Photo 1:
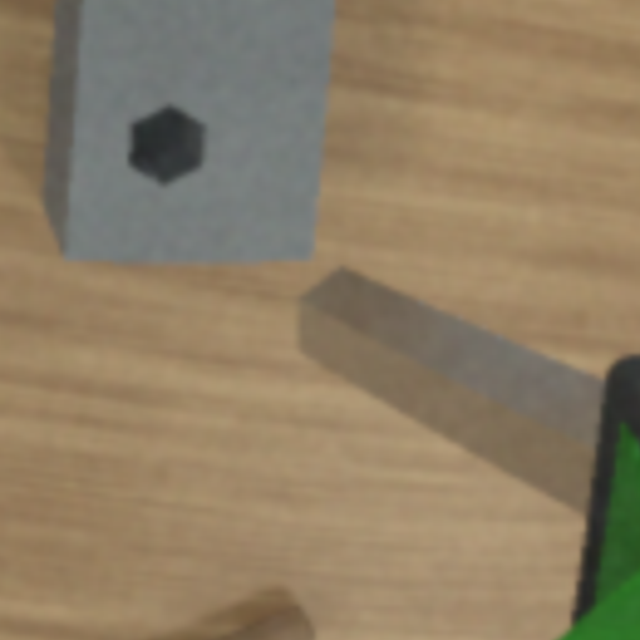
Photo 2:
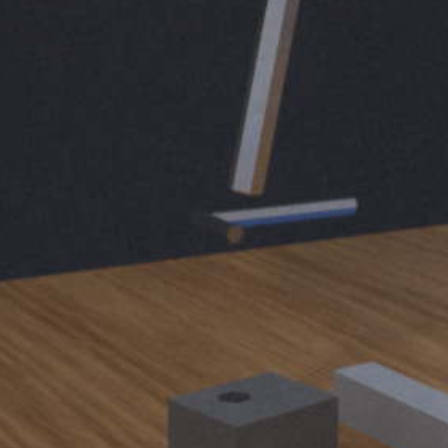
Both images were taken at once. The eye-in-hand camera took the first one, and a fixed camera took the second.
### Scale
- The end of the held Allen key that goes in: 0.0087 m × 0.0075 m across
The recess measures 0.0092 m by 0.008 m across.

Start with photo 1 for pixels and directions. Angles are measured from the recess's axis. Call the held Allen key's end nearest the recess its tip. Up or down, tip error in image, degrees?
Down 7°
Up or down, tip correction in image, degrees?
Up 7°
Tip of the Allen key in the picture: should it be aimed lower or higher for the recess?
higher
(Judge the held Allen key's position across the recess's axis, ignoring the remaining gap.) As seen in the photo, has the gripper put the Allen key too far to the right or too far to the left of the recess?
It has put it too far to the right.
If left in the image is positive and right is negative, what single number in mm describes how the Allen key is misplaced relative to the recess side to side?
-3.6 mm
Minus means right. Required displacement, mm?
3.6 mm
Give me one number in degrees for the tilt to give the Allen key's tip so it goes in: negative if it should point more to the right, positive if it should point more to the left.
-8°
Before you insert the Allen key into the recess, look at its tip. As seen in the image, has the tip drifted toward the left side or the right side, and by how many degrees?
The left side, 8 degrees
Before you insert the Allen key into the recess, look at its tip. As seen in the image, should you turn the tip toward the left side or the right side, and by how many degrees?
The right side, 8 degrees
